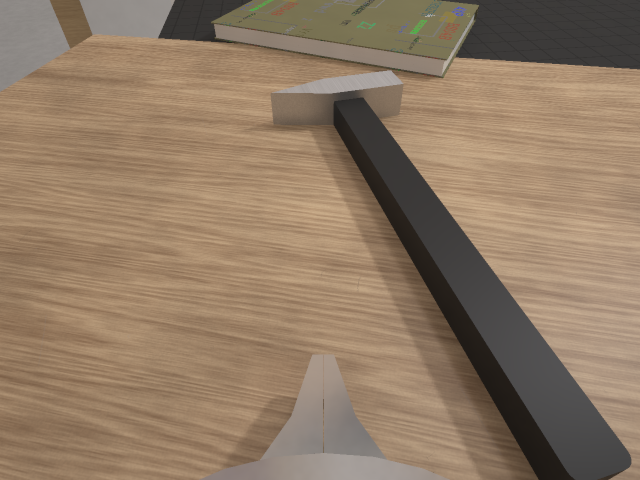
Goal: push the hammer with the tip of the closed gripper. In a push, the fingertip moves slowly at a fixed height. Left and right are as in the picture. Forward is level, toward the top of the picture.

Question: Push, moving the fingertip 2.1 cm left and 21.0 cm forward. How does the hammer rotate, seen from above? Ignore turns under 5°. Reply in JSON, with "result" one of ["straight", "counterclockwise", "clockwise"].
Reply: {"result": "clockwise"}

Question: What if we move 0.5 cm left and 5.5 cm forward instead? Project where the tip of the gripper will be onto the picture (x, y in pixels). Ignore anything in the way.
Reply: (311, 249)

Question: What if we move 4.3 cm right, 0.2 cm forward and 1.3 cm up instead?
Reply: (454, 339)

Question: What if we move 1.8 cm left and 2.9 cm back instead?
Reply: (263, 456)

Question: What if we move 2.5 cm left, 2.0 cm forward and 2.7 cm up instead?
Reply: (248, 269)
